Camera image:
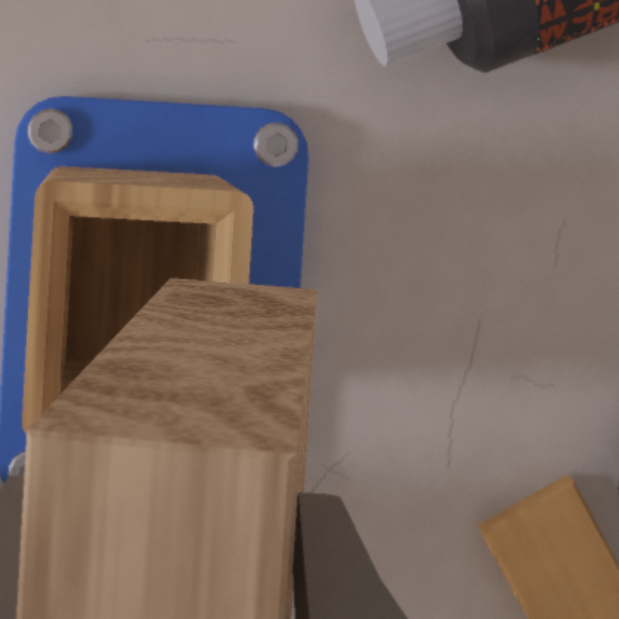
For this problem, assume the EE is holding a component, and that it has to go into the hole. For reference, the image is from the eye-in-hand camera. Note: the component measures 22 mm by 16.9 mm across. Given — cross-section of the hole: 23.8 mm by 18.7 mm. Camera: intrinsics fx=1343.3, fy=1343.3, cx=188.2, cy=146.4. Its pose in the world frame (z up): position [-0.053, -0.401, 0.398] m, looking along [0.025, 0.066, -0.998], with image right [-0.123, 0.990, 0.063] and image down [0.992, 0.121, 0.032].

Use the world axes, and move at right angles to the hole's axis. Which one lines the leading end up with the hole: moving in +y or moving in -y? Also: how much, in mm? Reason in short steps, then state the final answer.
Move right ≈ -11.1 mm, along [-0.12, 0.99, 0.00]
Move down in the image ≈ -4.9 mm, along [0.99, 0.12, 0.00]
y: -11.1 × 0.99 + -4.9 × 0.12 = -11.6 mm
=> -y, 11.6 mm

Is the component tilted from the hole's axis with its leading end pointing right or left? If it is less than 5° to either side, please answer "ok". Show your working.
Leading end at x=237, y=378
50 mm back along its center line: x=187, y=512
If it were straight, that would be at x=301, y=509
The difference has a component of 113.0 px left
At about 12.78 px/mm, that's 113.0 / 12.78 = 8.8 mm
Its rear end leans asin(8.8 / 50) = 10° that way, so its leading end points right
=> right

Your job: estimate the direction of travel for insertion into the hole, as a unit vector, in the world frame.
[0.00, 0.00, -1.00]

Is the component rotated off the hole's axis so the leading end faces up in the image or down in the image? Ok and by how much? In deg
0°

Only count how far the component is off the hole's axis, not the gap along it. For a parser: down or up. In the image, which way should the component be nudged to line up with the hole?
up

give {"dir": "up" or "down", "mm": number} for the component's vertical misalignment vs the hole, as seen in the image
{"dir": "down", "mm": 4.9}

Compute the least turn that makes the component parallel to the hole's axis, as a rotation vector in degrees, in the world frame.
[-10, -2, 0]

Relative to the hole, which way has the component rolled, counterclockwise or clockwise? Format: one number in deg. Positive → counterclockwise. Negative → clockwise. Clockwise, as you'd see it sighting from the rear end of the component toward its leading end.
0

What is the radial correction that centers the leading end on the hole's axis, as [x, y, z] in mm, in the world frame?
[-3.5, -11.6, 0.0]

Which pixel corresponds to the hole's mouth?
x=137, y=315

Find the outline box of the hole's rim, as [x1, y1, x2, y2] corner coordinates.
[58, 217, 217, 412]

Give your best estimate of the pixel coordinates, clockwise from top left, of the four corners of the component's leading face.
x=170, y=277, x=317, y=289, x=305, y=479, x=159, y=465

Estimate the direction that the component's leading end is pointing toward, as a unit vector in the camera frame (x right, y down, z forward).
[0.11, -0.04, 0.99]

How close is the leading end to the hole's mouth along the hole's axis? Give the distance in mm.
Hard to tell when looking along the axis: about 7 to 25 mm. A look from the side would settle it.

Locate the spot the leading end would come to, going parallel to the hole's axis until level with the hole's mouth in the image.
x=225, y=352

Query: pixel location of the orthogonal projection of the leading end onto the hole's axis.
x=141, y=337
